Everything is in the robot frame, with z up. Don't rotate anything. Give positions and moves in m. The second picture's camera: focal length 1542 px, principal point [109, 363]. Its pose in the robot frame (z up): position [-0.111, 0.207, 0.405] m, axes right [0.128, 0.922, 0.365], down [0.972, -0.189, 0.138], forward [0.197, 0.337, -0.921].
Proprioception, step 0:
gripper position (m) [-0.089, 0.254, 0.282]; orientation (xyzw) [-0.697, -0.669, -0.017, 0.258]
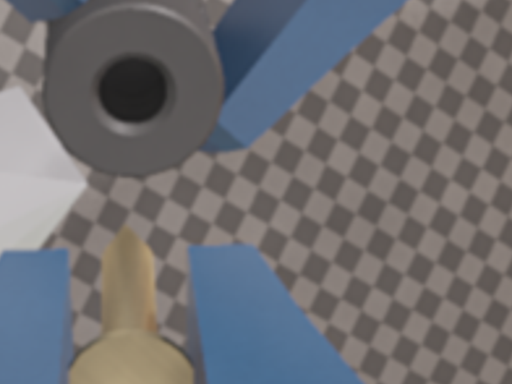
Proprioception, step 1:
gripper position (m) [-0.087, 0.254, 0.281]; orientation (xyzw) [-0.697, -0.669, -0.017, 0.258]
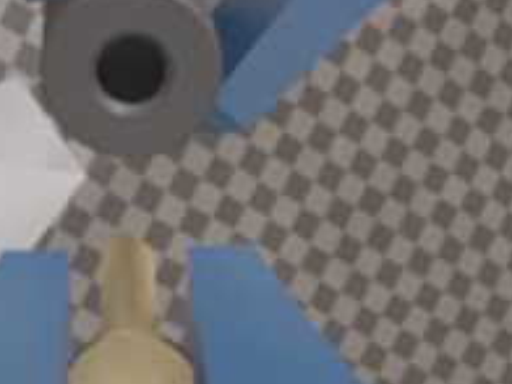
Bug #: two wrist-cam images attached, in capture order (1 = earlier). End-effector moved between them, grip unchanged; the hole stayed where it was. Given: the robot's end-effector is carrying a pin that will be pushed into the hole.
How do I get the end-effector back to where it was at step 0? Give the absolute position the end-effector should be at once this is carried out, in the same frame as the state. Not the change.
[-0.089, 0.254, 0.282]
